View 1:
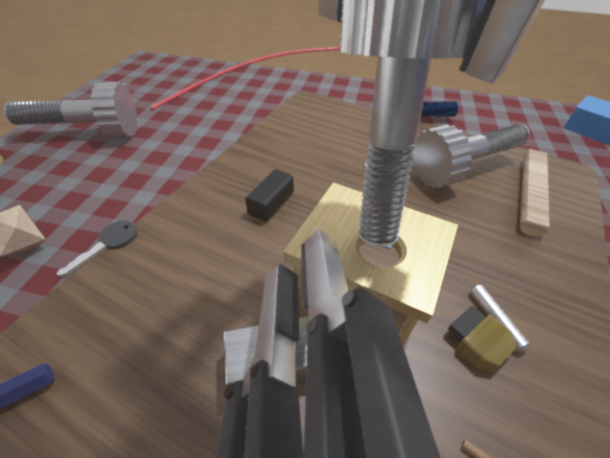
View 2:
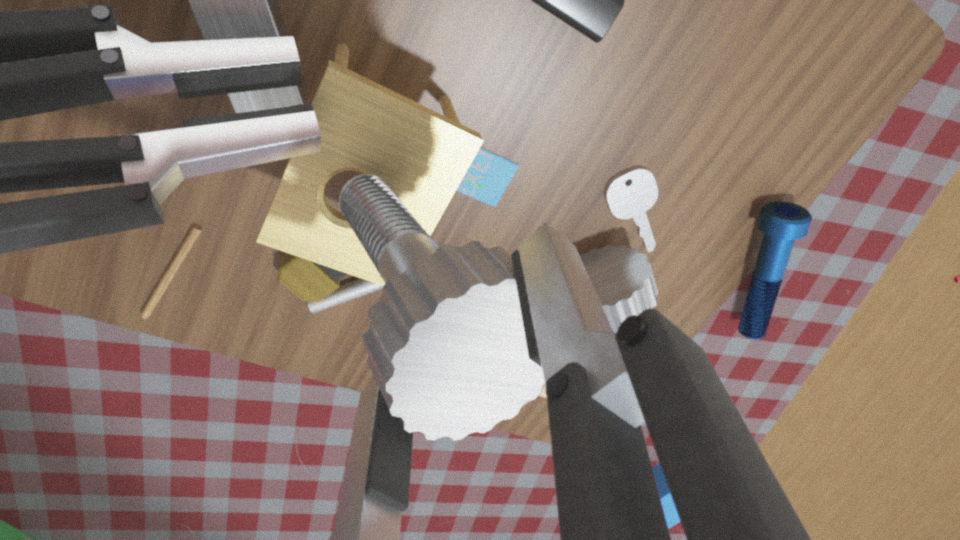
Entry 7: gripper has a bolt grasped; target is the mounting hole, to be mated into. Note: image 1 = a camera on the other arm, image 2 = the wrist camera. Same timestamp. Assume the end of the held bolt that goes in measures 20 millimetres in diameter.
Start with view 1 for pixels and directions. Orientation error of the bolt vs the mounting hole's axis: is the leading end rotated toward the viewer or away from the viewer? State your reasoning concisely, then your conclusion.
If it were straight, the bolt would be seen about 43° from end-on
It's seen about 58° from end-on
Its rear end leans 58 - 43 = 15° away from the viewer, so its leading end points toward the viewer
Answer: Toward
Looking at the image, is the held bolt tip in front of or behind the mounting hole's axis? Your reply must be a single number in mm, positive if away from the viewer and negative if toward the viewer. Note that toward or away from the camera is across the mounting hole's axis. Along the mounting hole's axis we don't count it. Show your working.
View 1: leading end at (377,236), mounting hole at (381,246)
View 2: leading end at (364,198), mounting hole at (352,199)
Let g be the gap along the axis, d the offset away from view 1's camera, and s the offset to the right in view 1
s ≈ -2.9 mm
In view 1 it looks 4.6 mm out along the axis: 0.66 g + 0.75 d + 0.01 s = 4.6
In view 2 it looks 4.5 mm across the axis (right is positive): 0.97 d - 0.24 s = 4.5
Solving: g = 2.6 mm, d = 3.9 mm
Answer: 3.9
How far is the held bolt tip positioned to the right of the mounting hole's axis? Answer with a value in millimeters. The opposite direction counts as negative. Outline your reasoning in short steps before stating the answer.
Leading end at (377,236), mounting hole at (381,246)
Gap along the axis ≈ 2.6 mm
Pushed straight in, it lands at (376,239)
Its miss has a component of 6.1 px to the left
Scale that way ≈ 2.06 px/mm
Offset = 6.1 / 2.06 = 3.0 mm
Answer: -3.0
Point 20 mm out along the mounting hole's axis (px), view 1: (389,218)
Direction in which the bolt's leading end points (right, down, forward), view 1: [-0.02, 0.85, 0.52]
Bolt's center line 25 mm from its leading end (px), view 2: (386,228)
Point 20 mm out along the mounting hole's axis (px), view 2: (351,224)
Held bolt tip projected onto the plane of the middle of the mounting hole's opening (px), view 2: (364,194)
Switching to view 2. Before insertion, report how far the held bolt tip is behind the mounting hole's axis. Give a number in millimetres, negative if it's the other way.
-1.8
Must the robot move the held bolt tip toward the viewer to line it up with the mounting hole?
No
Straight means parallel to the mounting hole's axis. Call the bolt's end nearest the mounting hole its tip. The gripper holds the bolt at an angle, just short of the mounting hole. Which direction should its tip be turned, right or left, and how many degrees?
Right, 16 degrees
